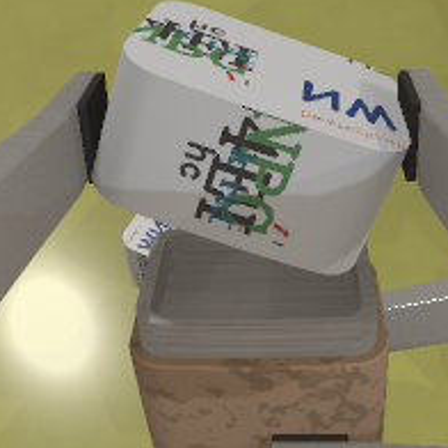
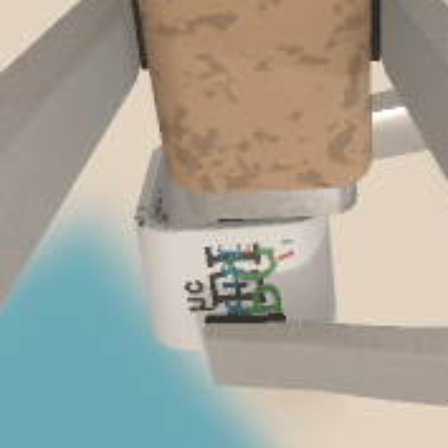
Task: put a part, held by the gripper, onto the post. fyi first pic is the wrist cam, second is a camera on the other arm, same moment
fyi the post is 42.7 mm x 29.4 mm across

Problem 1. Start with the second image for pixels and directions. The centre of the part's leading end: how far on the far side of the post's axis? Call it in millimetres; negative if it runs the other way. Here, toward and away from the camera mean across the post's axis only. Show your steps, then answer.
The second image: leading end at [230, 175], post at [272, 139]
The first image: leading end at [232, 188], post at [257, 273]
Let g be the gap along the axis, d the offset away from the second image's camera, and s the offset to the right in the second image
s ≈ -9.2 mm
In the second image it looks 6.9 mm out along the axis: 0.78 g - 0.63 d - 0.02 s = 6.9
In the first image it looks -3.7 mm across the axis (right is positive): -0.99 d - 0.17 s = -3.7
Solving: g = 12.9 mm, d = 5.3 mm
Answer: +5.3

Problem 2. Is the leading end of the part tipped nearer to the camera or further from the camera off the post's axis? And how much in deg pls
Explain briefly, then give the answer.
Leading end at [230, 175]
20 mm back along its center line: [240, 260]
If it were straight, that would be at [240, 241]
The difference has a component of 21.9 px nearer to the camera
At about 3.3 px/mm, that's 21.9 / 3.3 = 6.6 mm
Its tail end leans asin(6.6 / 20) = 19° that way, so its leading end points further from the camera
Answer: further, 19°

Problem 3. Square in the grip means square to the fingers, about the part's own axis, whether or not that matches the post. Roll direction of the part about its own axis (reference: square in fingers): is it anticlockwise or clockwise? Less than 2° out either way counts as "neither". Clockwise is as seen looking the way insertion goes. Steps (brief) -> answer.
Across its leading end, its midline runs from [143, 180] to [317, 168]
Square in the fingers, that would run from [144, 177] to [318, 171]
So it's rolled about 5° clockwise
Answer: clockwise

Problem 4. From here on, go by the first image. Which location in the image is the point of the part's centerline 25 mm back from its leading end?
[272, 73]

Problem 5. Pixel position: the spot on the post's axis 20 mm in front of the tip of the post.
[251, 182]

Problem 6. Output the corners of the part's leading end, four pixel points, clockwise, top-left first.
[135, 105], [353, 180], [355, 285], [79, 193]

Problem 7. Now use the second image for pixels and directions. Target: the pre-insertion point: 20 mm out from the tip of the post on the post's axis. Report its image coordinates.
[280, 213]

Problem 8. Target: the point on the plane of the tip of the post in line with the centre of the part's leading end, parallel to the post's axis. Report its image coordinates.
[223, 127]

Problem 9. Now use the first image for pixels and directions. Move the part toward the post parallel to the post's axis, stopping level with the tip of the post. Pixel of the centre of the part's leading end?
[236, 243]
